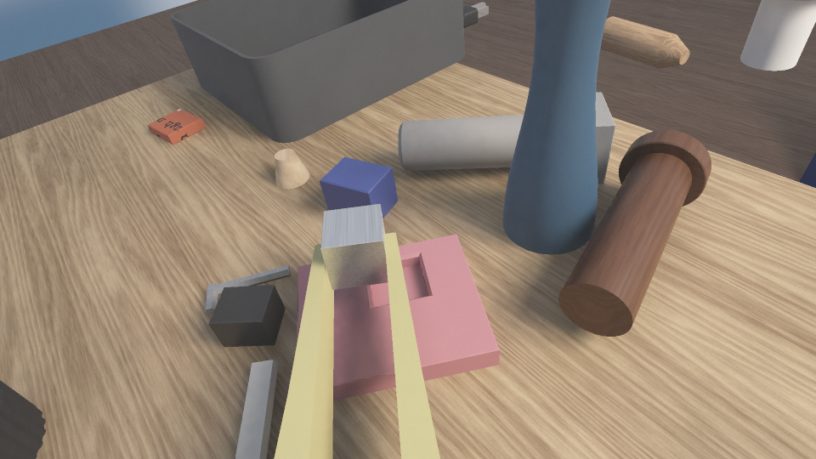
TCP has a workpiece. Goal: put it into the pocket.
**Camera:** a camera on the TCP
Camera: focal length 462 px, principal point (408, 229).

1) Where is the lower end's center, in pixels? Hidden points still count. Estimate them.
(361, 266)
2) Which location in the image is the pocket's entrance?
(396, 278)
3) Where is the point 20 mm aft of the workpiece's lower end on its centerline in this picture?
(351, 224)
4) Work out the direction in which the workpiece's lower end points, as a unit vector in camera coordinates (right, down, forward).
[0.09, 0.77, 0.63]
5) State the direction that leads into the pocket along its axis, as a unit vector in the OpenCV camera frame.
[0.12, 0.73, 0.67]
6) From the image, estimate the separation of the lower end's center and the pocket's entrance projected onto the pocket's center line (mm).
13.5 mm
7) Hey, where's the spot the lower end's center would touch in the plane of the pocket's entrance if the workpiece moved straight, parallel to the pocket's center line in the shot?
(367, 289)
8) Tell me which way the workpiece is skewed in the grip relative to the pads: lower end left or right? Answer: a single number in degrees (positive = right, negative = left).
-2
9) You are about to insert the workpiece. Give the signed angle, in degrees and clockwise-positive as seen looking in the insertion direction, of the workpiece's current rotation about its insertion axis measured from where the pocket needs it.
+4°
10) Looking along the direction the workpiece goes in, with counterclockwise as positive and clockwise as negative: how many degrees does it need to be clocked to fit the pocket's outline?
4°
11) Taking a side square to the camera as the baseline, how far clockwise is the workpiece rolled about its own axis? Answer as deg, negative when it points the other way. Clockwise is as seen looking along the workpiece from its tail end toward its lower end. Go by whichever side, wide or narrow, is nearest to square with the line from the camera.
+8
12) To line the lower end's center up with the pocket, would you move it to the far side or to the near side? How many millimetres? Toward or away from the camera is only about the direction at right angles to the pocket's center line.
Far side, 1.8 mm
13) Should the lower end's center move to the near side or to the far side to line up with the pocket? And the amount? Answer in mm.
Far side, 1.8 mm
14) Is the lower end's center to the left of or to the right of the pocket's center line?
Left
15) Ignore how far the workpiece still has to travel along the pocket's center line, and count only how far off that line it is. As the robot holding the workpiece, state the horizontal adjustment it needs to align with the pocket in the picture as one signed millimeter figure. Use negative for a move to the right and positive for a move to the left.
-12.2 mm
